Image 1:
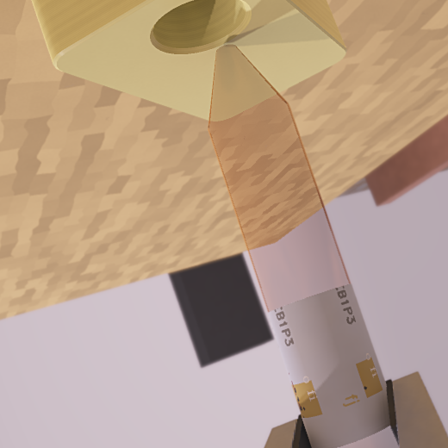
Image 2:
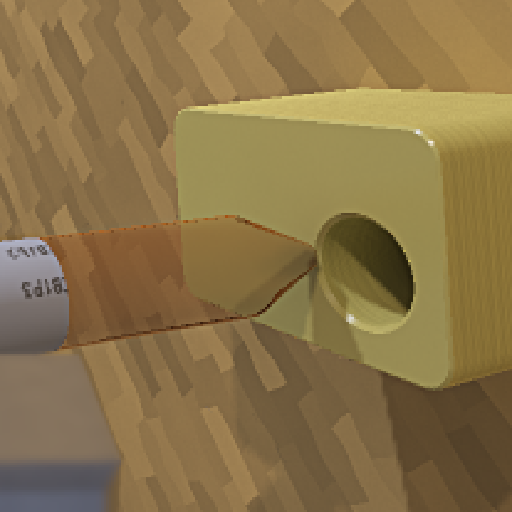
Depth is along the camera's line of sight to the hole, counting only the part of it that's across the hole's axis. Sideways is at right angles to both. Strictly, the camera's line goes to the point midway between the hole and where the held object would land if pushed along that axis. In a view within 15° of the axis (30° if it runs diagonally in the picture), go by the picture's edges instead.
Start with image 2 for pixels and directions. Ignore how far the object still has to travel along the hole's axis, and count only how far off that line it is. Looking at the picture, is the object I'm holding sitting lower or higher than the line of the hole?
higher
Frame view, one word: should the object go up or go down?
down
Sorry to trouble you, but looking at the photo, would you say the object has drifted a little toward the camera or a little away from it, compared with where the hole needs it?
away
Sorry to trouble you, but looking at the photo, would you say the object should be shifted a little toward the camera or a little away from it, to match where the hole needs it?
toward
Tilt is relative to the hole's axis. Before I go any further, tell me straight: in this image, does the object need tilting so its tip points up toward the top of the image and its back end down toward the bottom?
Yes
